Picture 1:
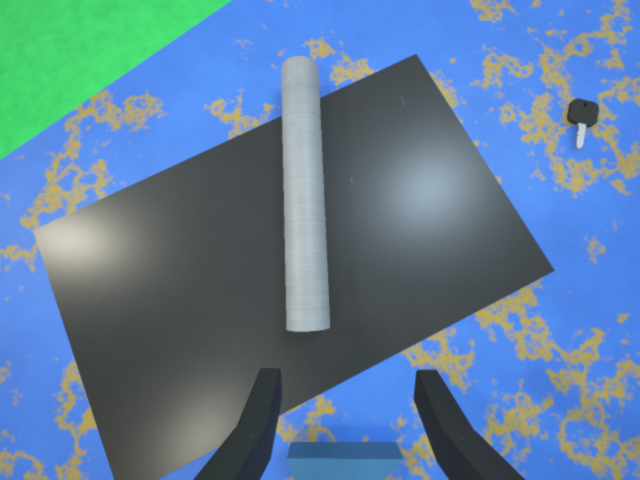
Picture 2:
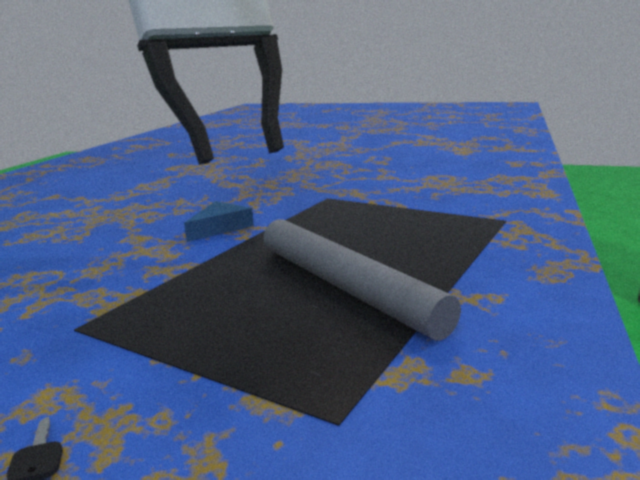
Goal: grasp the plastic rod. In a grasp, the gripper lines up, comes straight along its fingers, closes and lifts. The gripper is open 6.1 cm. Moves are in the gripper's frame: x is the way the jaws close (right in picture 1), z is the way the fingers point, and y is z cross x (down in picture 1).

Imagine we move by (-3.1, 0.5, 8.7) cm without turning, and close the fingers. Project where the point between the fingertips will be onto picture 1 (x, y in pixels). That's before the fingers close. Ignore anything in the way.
(297, 304)

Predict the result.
It's held firmly, and lifts cleanly.
